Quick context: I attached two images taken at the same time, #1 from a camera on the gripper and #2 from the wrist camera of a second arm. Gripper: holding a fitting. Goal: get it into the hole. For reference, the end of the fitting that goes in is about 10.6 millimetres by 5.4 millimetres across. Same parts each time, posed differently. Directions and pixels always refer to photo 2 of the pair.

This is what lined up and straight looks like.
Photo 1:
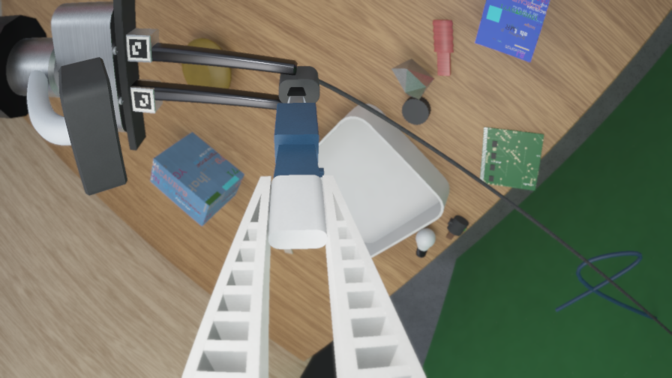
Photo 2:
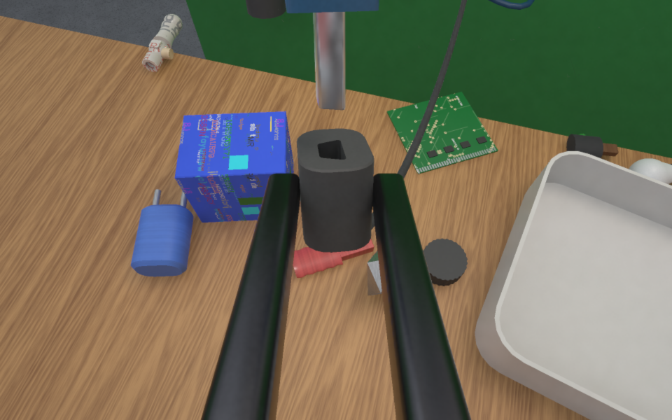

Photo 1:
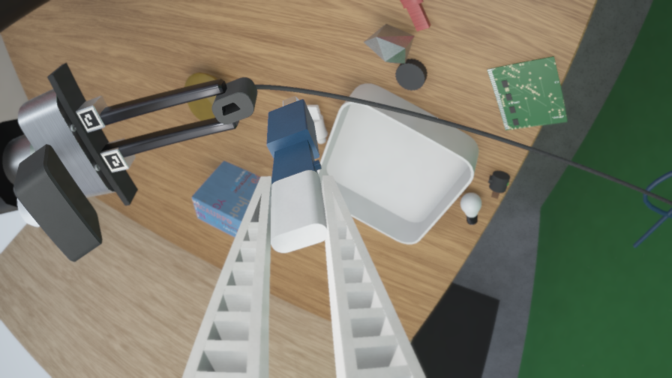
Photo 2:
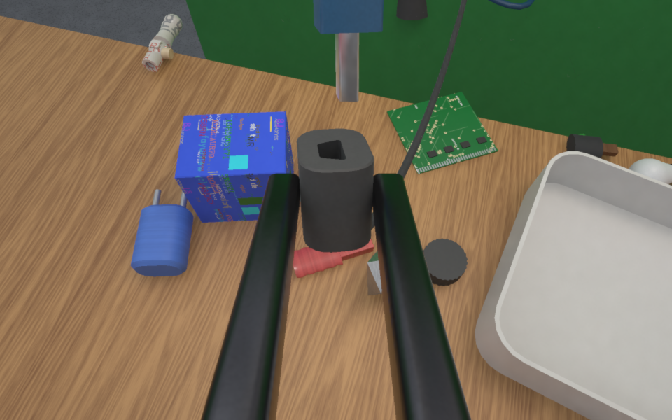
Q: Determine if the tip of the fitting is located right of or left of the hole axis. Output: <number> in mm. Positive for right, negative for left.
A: 4.1
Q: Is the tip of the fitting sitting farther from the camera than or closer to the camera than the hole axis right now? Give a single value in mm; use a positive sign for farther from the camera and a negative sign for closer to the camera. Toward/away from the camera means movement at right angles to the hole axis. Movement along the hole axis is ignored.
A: 33.9
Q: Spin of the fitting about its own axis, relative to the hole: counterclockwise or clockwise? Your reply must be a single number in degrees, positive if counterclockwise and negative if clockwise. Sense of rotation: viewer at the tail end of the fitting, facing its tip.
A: 0.8
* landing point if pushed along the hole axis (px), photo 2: (346, 101)
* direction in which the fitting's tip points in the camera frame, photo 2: [0.02, 0.87, 0.50]
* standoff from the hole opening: 1.2 mm
